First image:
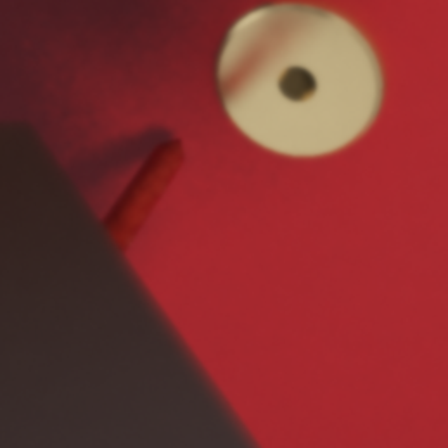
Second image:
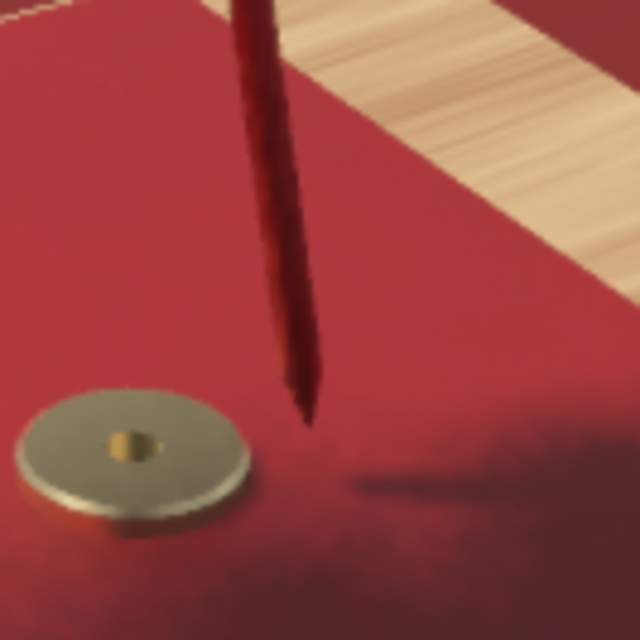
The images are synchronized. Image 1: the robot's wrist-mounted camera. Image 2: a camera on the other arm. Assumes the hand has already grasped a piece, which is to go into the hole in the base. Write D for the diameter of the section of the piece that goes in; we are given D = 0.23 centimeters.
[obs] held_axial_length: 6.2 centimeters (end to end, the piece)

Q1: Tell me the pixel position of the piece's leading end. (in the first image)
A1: (179, 140)

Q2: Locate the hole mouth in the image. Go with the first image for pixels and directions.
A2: (297, 84)

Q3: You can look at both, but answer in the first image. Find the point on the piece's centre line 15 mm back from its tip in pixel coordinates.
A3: (124, 219)

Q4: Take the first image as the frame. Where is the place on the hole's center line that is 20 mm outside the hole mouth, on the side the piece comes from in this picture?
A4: (208, 207)

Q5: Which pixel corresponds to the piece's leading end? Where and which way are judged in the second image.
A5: (309, 425)

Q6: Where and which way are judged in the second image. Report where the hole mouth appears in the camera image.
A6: (132, 446)

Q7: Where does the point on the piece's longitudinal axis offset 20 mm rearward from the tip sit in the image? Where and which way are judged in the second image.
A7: (264, 100)

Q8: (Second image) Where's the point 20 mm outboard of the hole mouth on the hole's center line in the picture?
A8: (137, 120)

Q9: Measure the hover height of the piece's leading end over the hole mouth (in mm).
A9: 2 mm

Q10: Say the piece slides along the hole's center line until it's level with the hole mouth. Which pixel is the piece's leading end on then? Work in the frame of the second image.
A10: (307, 457)

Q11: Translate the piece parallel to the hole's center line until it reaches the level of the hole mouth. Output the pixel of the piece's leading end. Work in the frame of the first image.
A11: (188, 129)

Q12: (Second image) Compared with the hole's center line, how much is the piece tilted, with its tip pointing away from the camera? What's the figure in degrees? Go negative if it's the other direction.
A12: 1

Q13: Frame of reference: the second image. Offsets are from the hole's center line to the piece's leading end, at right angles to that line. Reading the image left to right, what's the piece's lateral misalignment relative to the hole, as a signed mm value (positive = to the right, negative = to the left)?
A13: +9 mm

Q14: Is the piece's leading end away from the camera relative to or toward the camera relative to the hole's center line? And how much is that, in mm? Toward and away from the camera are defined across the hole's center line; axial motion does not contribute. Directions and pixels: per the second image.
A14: 0 mm

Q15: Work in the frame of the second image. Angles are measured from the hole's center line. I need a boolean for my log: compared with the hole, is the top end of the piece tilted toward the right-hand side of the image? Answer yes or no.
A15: no

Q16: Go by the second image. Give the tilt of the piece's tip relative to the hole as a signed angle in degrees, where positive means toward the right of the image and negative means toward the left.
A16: +8°

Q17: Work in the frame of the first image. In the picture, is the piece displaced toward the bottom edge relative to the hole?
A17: Yes
